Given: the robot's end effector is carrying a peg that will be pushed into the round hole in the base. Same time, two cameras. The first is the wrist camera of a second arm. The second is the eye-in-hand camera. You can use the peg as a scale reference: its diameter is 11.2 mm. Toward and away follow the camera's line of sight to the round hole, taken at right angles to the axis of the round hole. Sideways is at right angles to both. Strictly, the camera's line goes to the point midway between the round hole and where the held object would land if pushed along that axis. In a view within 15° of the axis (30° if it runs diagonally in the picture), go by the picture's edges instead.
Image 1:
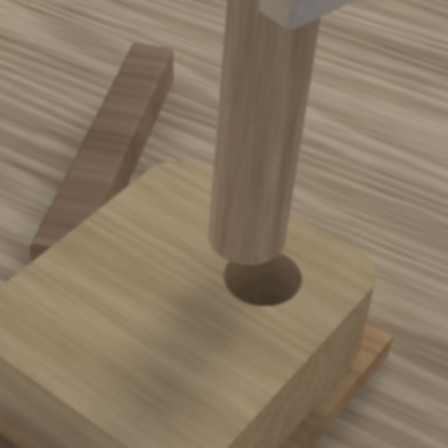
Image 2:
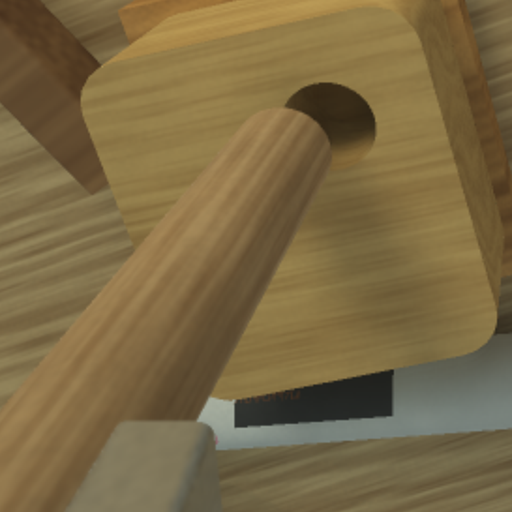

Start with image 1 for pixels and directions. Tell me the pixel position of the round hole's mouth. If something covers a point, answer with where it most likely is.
x=262, y=276

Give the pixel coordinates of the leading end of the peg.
x=246, y=241

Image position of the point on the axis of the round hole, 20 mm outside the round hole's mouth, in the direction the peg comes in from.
x=273, y=174

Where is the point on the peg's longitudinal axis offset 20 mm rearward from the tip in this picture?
x=259, y=131

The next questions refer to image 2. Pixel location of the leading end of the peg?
x=284, y=150

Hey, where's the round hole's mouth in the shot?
x=328, y=127

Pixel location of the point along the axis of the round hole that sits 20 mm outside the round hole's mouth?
x=270, y=230

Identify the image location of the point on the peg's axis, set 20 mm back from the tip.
x=210, y=260

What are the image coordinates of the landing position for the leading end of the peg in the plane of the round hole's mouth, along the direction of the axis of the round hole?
x=297, y=130

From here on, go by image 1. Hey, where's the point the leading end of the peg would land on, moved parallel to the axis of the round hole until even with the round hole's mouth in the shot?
x=244, y=263

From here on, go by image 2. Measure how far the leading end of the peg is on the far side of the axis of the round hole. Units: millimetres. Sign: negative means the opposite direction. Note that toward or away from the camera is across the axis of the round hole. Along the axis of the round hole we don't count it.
2

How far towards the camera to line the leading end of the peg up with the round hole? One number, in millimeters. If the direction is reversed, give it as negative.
2

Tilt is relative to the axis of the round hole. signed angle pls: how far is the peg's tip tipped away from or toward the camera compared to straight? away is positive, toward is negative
+2°

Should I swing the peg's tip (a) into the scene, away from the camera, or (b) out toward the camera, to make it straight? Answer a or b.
b

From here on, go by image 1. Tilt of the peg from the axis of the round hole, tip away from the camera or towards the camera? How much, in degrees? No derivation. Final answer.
1° towards

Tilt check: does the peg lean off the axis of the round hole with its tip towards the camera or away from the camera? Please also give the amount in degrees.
1° towards

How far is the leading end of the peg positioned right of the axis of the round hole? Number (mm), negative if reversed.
-3
